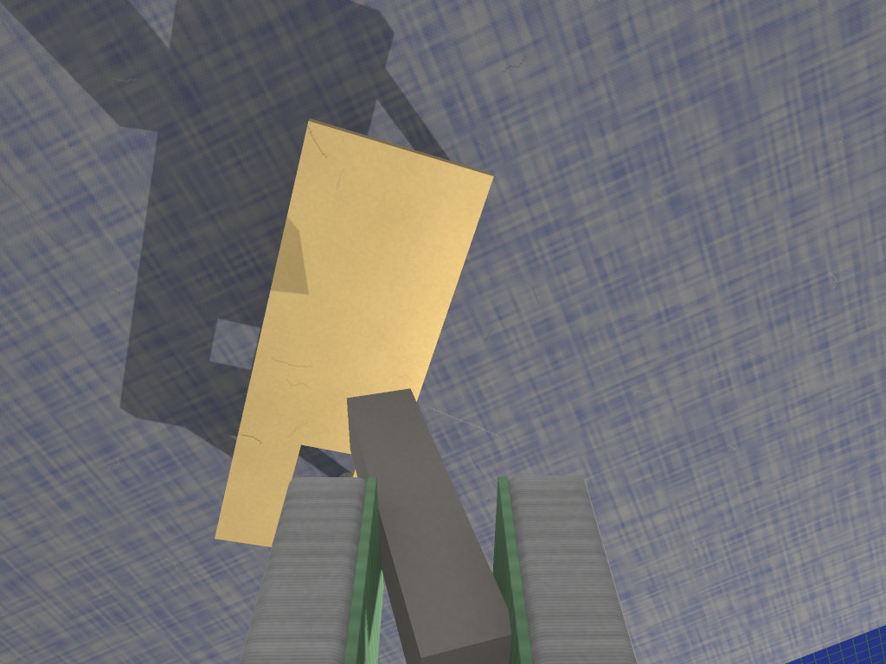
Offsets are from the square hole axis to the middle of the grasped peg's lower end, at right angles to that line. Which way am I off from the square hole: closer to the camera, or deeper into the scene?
Closer to the camera.
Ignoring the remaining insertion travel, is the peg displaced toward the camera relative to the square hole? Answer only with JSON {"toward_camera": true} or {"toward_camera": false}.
{"toward_camera": true}
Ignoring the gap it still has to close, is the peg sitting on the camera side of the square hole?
Yes
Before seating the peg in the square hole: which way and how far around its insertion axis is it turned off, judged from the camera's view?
counterclockwise 18°
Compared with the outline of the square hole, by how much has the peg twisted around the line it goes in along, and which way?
Anticlockwise, 18°.
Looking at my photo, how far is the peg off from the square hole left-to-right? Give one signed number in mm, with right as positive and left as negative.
+11.1 mm
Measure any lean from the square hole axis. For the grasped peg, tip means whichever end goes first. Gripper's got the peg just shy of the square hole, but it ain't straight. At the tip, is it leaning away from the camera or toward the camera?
Toward
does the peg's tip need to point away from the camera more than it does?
yes
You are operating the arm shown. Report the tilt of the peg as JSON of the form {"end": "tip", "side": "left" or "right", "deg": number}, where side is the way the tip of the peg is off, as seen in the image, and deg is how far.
{"end": "tip", "side": "left", "deg": 10}
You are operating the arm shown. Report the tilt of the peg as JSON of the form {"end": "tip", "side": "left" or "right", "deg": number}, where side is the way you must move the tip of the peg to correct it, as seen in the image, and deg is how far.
{"end": "tip", "side": "right", "deg": 10}
